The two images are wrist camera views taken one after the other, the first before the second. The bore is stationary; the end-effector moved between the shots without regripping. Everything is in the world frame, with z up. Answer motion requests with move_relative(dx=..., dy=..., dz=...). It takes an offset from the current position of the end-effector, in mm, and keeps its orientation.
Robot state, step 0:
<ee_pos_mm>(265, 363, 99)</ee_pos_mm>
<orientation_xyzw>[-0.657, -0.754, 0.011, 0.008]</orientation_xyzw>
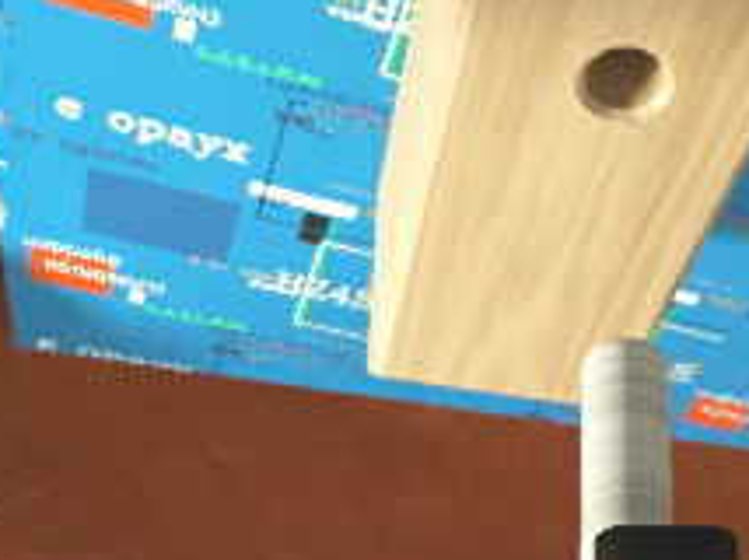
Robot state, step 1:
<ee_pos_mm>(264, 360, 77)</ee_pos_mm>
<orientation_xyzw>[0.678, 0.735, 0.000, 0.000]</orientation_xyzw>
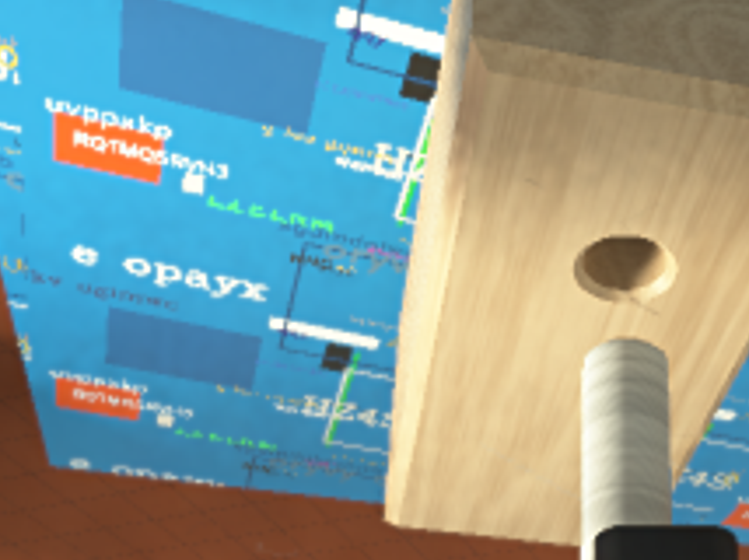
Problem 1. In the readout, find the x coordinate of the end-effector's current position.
264
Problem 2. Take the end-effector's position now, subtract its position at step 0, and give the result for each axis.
(-1, -3, -22)
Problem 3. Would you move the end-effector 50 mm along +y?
move_relative(dx=0, dy=50, dz=0)
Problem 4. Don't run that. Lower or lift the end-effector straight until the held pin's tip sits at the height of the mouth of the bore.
move_relative(dx=0, dy=0, dz=-10)
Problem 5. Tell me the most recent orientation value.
[0.678, 0.735, 0.000, 0.000]
